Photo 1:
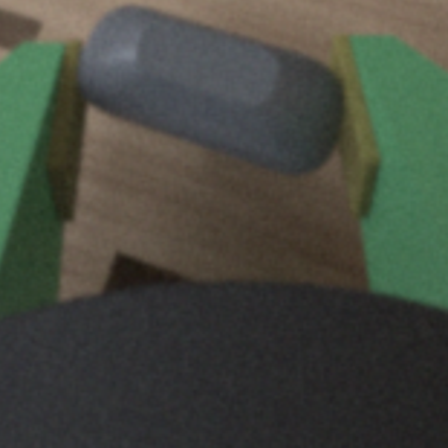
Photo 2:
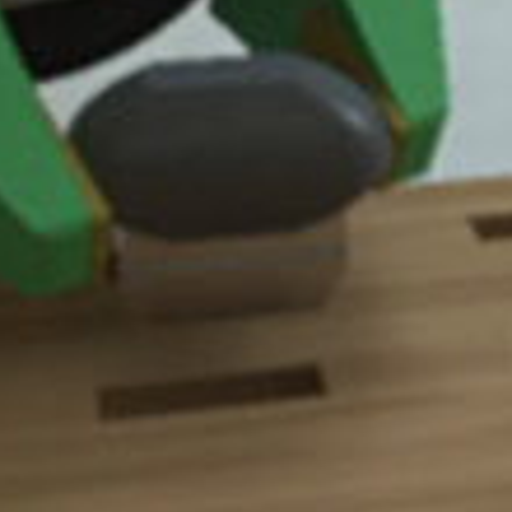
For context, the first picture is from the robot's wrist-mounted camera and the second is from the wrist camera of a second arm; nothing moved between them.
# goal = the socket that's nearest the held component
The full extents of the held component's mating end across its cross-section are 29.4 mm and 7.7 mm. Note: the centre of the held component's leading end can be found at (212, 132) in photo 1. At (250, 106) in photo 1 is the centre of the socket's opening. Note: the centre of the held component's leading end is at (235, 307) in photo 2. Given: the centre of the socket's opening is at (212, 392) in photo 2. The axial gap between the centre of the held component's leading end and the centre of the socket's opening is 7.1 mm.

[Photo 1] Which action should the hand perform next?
Move the held component 7.0 mm to the right and 7.4 mm further from the camera. Then slide it straight in.
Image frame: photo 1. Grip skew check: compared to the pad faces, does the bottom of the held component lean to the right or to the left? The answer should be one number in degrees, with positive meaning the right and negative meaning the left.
2
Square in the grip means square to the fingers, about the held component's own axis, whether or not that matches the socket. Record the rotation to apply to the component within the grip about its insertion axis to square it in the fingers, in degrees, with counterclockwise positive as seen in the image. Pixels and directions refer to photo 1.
+20°
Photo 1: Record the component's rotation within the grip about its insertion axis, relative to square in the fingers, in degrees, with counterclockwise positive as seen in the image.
-20°
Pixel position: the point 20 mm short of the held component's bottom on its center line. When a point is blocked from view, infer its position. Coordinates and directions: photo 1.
(209, 94)
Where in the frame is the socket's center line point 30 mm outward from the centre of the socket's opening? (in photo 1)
(255, 45)
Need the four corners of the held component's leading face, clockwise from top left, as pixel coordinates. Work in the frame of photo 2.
(148, 304), (314, 288), (322, 310), (152, 327)
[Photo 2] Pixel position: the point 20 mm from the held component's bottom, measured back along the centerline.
(228, 173)
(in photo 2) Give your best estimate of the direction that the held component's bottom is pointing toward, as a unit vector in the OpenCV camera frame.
[-0.03, 0.82, 0.57]
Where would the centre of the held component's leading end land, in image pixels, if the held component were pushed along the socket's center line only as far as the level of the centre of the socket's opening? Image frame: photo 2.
(237, 352)
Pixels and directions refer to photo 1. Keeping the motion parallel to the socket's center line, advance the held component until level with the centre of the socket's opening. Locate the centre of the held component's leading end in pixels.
(212, 143)
